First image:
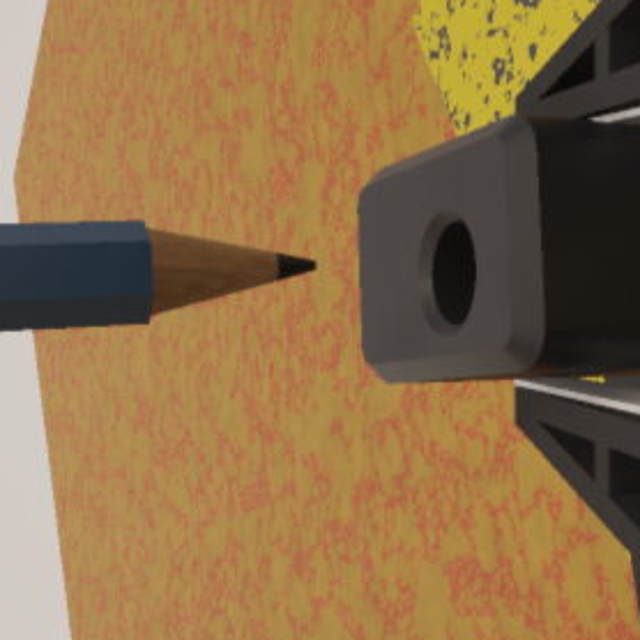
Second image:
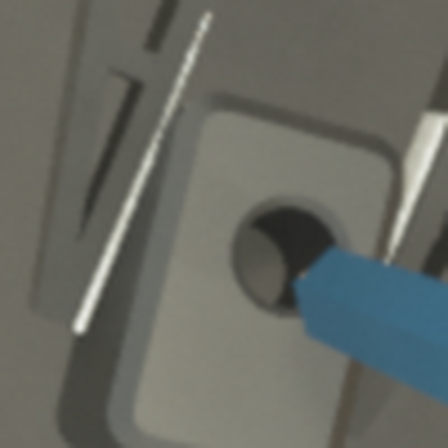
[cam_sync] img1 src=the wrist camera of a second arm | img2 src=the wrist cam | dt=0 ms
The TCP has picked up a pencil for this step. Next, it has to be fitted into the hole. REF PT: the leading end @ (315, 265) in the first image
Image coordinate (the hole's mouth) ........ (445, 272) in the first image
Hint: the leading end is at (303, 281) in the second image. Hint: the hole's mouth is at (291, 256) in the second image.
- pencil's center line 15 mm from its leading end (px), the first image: (164, 271)
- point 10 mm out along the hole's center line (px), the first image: (357, 271)
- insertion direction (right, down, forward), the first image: [0.85, 0.02, 0.52]
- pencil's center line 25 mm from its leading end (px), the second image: (366, 307)
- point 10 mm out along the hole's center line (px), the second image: (314, 249)
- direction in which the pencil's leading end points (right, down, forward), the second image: [-0.34, -0.14, 0.93]
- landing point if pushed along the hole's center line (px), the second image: (274, 288)
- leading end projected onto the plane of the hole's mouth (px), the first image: (428, 267)
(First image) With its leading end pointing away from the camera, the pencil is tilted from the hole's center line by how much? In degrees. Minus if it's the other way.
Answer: -8
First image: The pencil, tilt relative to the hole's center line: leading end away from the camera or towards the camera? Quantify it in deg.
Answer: 8° towards
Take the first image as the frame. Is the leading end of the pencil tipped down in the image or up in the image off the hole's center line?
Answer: up
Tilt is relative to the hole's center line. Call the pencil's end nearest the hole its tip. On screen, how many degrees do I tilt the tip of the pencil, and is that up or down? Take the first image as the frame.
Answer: 3°, down
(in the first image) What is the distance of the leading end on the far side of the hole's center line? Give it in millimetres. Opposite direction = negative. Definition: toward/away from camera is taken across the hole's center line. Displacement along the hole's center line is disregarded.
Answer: 4
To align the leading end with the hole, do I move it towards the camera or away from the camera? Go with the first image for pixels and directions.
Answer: towards
